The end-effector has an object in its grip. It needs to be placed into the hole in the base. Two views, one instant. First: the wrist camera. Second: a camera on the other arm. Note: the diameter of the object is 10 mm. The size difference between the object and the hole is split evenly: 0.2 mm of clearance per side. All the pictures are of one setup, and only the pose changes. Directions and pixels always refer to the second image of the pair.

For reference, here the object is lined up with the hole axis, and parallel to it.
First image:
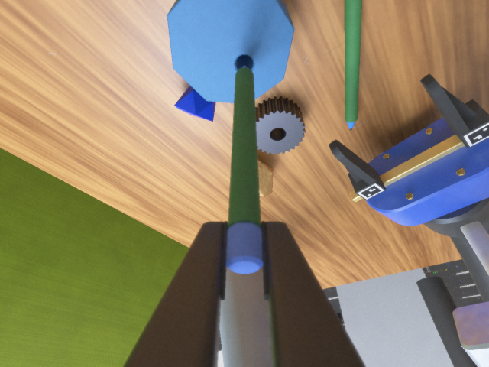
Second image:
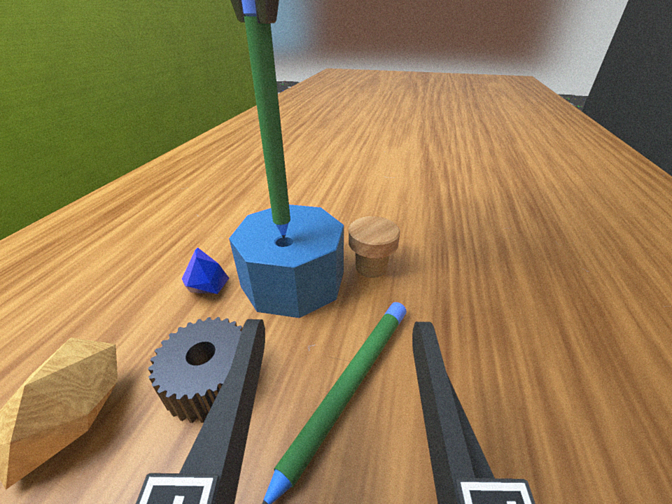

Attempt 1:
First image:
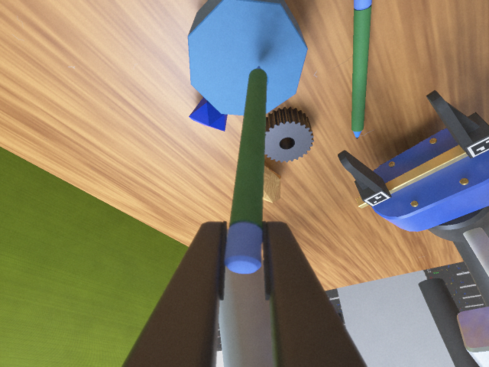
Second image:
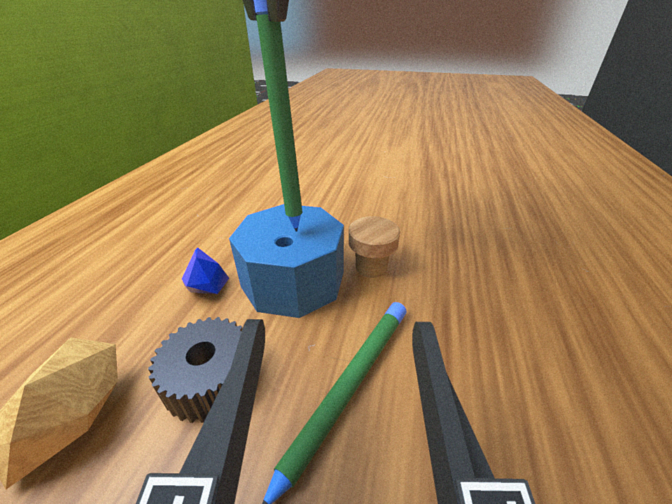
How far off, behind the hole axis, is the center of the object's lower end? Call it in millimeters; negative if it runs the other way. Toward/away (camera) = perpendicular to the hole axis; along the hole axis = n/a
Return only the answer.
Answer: 5.2
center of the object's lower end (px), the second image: (296, 231)
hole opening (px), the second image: (284, 240)
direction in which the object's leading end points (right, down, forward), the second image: [0.04, 0.84, 0.54]

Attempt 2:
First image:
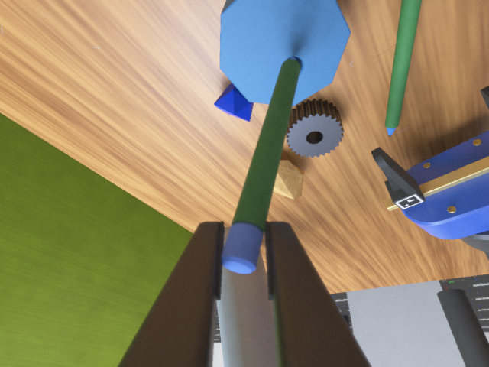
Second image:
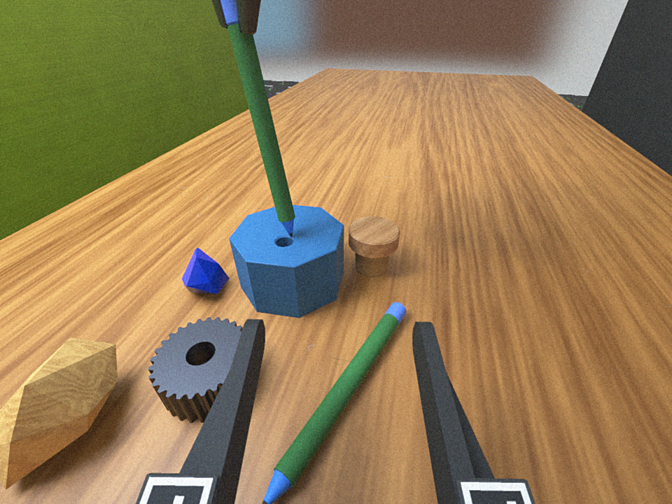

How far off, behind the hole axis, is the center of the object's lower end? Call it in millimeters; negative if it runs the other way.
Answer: 3.1
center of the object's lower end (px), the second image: (291, 236)
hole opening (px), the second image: (284, 240)
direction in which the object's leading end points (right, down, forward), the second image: [0.14, 0.85, 0.50]

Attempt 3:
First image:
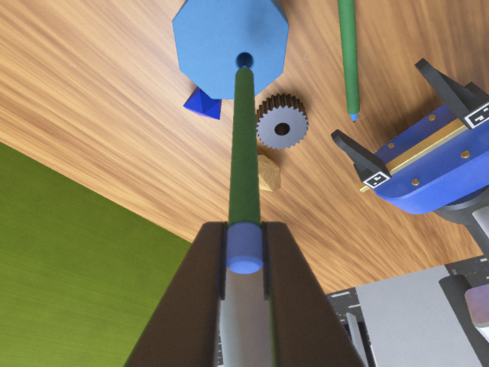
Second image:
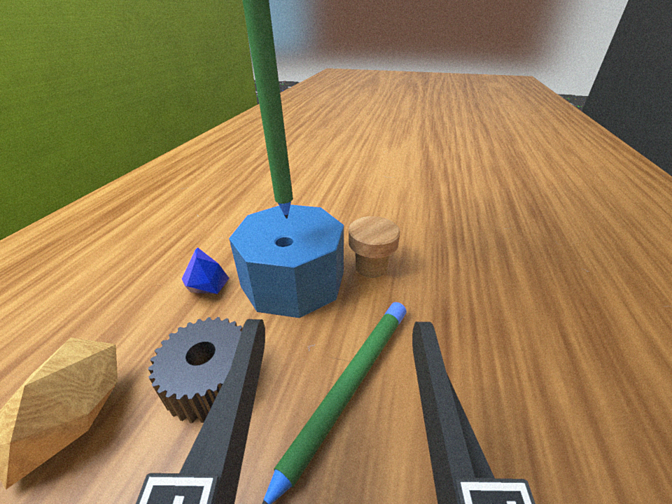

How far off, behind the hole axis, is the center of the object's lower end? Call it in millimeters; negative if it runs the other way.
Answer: 1.5
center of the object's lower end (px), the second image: (286, 218)
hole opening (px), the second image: (284, 240)
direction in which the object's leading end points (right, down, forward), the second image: [0.02, 0.79, 0.61]

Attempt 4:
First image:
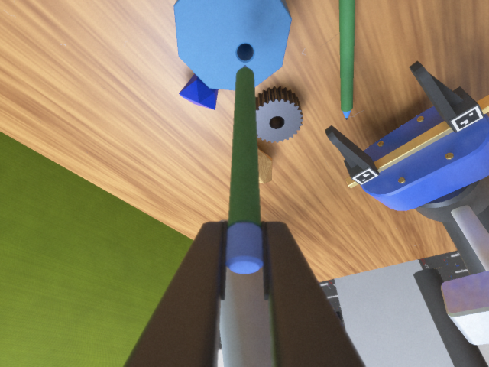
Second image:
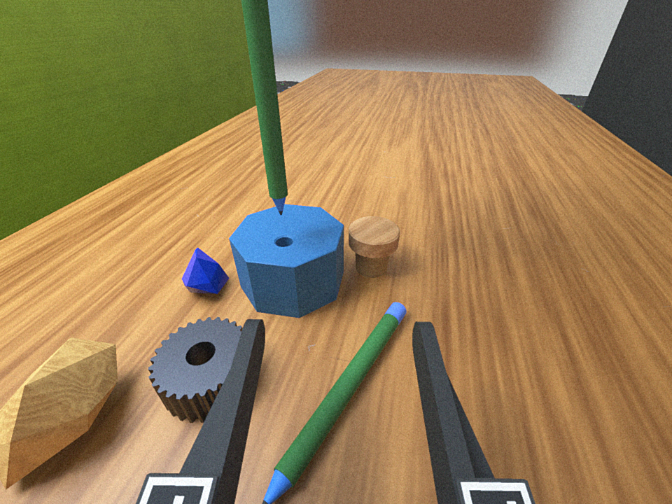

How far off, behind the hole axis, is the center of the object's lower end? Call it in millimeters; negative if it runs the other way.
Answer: 0.1
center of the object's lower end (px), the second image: (281, 214)
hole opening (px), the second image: (284, 240)
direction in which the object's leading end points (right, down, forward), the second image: [0.00, 0.81, 0.59]

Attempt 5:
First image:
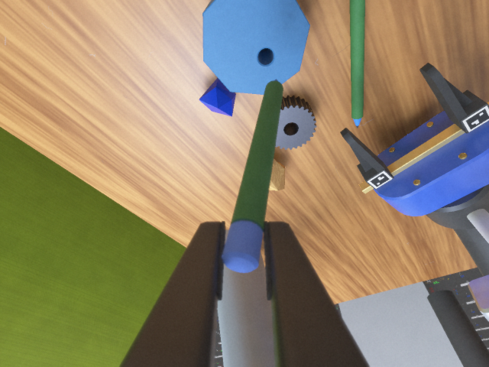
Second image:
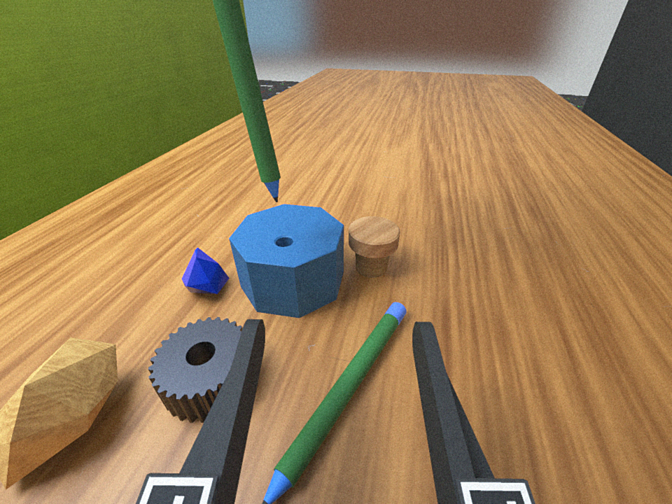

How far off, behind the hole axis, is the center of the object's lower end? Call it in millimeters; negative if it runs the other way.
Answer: -5.8
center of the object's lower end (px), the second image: (276, 201)
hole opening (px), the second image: (284, 240)
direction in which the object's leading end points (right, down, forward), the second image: [0.14, 0.86, 0.50]
